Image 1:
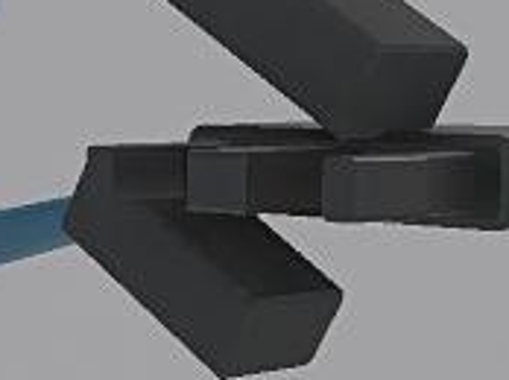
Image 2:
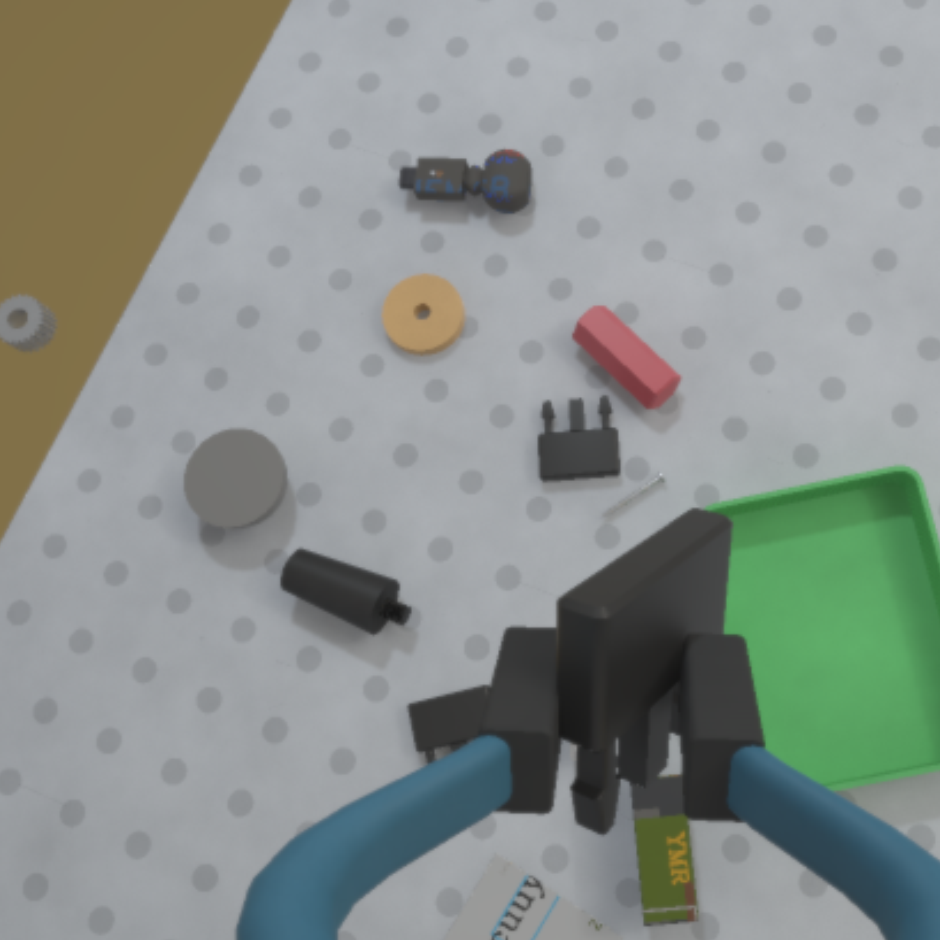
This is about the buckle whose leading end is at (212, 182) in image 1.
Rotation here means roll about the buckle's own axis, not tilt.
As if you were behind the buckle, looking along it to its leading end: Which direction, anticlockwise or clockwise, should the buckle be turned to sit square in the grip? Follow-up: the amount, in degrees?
30.3° anticlockwise

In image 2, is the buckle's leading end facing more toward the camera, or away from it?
away

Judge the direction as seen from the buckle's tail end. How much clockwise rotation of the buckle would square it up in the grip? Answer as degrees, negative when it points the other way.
-30.3

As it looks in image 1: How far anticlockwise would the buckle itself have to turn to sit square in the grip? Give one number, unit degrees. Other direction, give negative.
-30.3

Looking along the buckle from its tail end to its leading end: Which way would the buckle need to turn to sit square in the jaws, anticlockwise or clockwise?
anticlockwise
